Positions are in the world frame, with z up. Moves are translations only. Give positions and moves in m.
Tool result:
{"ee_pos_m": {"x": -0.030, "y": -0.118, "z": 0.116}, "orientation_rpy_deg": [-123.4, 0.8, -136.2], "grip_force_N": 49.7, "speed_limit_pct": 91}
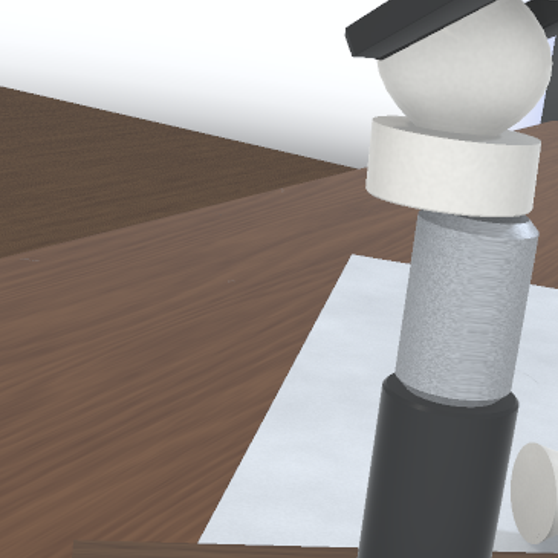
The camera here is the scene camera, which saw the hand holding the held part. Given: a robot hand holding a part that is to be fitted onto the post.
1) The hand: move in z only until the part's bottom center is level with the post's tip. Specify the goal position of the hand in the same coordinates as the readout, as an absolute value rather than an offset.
{"x": -0.030, "y": -0.118, "z": 0.115}
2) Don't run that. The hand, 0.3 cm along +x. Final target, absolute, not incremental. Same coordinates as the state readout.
{"x": -0.027, "y": -0.118, "z": 0.116}
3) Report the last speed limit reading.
91%
